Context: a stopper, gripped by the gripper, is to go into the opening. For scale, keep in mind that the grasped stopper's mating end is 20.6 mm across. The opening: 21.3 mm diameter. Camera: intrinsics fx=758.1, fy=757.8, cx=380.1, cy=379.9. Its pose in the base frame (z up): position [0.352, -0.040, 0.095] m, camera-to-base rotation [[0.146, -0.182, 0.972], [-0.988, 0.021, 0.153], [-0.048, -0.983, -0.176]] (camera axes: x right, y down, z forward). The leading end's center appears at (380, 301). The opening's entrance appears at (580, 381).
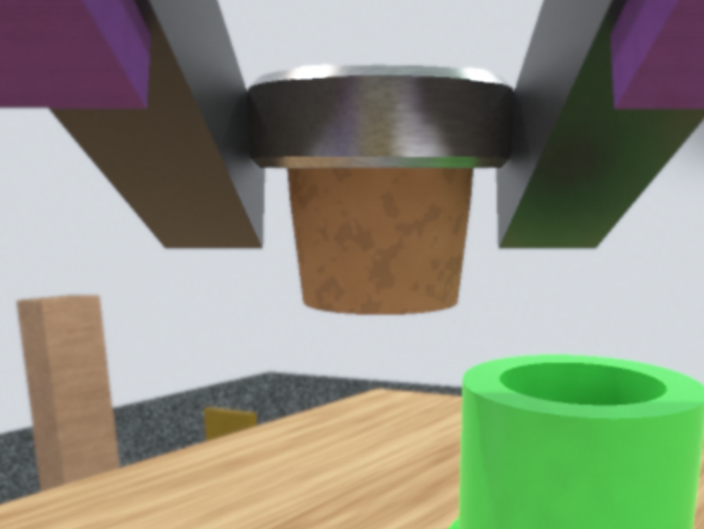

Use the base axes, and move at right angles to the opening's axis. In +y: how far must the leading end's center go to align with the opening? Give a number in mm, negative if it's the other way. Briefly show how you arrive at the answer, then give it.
Move right ≈ 25.0 mm, along [0.01, -1.00, -0.06]
Move away from the camera ≈ 11.1 mm, along [1.00, 0.00, 0.08]
y: 25.0 × -1.0 + 11.1 × 0.0 = -25.0 mm
Answer: -25.0
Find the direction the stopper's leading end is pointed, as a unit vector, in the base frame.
[0.08, 0.06, -0.99]
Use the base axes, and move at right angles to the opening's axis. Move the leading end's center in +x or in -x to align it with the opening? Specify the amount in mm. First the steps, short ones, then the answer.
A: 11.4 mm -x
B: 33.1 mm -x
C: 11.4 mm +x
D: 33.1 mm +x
Move right ≈ 25.0 mm, along [0.01, -1.00, -0.06]
Move away from the camera ≈ 11.1 mm, along [1.00, 0.00, 0.08]
x: 25.0 × 0.01 + 11.1 × 1.0 = 11.4 mm
Answer: C
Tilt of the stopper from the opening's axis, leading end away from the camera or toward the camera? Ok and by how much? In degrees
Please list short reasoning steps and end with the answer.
Leading end at (380, 301)
20 mm back along its center line: (380, 122)
If it were straight, that would be at (380, 122)
The difference has a component of 0.0 px toward the camera
At about 1.4 px/mm, that's 0.0 / 1.4 = 0.0 mm
Its back end leans asin(0.0 / 20) = 0° that way
Answer: 0 degrees
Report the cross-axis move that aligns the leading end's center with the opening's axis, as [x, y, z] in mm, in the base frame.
[11.2, -25.0, -0.6]
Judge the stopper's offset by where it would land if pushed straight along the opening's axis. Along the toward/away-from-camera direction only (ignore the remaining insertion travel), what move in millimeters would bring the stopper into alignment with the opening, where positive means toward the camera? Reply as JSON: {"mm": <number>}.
{"mm": -11.1}
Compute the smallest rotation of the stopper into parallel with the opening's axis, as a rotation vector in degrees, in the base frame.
[0, 0, 0]
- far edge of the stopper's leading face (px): (390, 290)
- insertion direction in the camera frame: [0.00, 0.96, 0.26]
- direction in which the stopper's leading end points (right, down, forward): [0.00, 0.96, 0.26]
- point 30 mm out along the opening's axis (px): (598, 142)
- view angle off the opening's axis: 75 degrees
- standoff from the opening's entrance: 11.8 mm
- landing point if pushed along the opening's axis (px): (380, 397)
